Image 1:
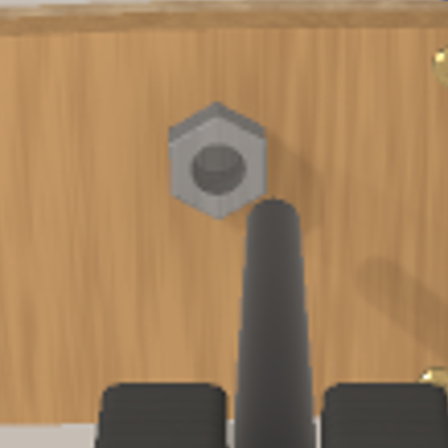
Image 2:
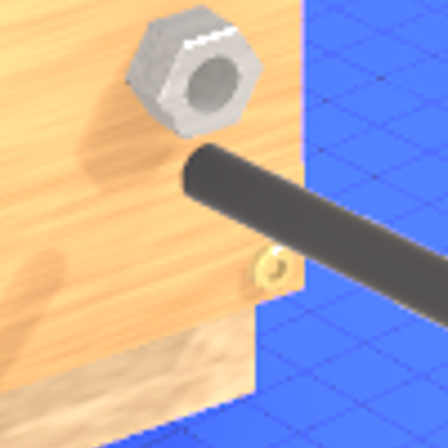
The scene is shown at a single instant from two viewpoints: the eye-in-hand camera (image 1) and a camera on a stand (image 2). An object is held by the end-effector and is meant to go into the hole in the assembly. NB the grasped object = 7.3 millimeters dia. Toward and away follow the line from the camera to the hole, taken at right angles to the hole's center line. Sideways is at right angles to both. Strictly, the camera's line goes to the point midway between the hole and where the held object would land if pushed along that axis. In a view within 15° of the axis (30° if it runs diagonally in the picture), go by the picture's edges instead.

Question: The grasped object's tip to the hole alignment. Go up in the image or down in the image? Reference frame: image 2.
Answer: Up
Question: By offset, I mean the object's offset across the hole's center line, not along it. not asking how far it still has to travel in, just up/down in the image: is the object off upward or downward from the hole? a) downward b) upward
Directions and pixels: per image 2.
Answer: a
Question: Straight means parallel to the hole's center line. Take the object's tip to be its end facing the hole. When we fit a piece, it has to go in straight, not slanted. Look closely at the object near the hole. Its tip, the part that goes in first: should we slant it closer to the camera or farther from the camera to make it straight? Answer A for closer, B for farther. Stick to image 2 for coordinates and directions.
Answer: B
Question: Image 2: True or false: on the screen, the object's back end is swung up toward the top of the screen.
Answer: True
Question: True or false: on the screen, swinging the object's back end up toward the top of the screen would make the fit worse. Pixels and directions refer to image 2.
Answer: True
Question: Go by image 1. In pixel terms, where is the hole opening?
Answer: (218, 169)
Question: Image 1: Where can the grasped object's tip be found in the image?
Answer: (273, 224)
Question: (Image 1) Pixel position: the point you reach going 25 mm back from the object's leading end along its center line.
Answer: (273, 278)
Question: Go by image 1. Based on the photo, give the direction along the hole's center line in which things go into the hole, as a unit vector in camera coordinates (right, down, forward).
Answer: [-0.06, -0.50, 0.86]
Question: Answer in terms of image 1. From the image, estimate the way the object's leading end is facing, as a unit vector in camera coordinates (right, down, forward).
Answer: [0.00, -0.41, 0.91]
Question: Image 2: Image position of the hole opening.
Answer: (212, 85)
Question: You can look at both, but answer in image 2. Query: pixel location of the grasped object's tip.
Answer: (204, 172)
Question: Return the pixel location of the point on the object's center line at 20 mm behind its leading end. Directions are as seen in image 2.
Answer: (315, 227)
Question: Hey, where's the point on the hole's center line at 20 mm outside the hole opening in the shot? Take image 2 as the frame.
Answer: (309, 150)
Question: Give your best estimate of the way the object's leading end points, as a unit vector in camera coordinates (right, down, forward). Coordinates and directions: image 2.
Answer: [-0.49, -0.30, 0.82]
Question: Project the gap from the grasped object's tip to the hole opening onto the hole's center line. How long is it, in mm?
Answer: 7 mm
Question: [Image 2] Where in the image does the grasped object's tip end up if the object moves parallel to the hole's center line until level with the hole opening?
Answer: (173, 150)
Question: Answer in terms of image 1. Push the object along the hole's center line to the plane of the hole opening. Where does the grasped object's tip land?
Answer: (270, 207)
